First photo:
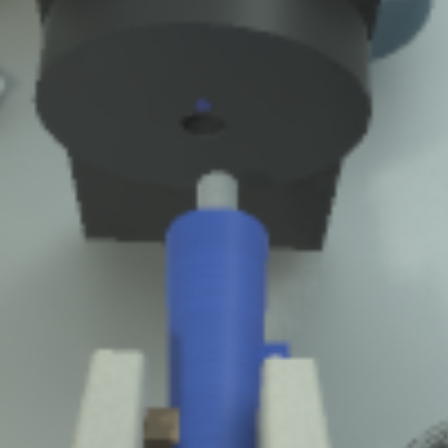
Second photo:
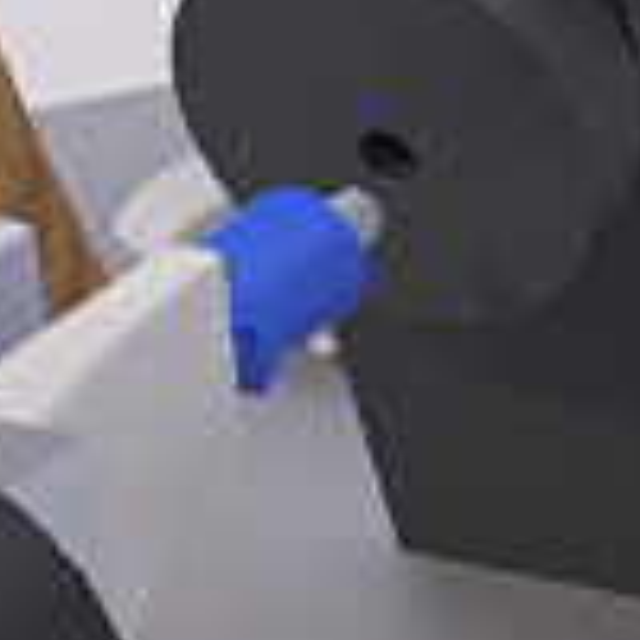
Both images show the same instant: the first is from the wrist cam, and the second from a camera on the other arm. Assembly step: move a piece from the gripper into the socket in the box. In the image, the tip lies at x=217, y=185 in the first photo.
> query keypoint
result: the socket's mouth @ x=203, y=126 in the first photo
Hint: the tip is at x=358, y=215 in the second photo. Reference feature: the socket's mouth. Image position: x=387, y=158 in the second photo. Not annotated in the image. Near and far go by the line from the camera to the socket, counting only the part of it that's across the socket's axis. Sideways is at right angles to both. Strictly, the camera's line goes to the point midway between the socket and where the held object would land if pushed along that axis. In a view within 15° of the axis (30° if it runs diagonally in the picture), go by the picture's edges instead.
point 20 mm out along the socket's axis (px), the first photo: x=196, y=263
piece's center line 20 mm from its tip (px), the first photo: x=216, y=311
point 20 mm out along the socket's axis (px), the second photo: x=274, y=292
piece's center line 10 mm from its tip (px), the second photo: x=297, y=259
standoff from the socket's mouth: 0.009 m
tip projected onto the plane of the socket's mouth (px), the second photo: x=408, y=156
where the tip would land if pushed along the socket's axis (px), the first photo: x=220, y=125
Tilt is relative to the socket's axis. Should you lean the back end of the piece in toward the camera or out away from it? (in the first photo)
away
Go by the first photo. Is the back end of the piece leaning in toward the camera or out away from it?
toward
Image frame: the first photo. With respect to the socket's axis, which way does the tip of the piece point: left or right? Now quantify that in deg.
1 degree left
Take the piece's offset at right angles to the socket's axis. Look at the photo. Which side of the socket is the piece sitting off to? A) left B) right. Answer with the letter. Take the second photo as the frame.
B
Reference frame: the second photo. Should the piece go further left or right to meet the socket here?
left
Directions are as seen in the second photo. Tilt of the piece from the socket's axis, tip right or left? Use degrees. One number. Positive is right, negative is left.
9
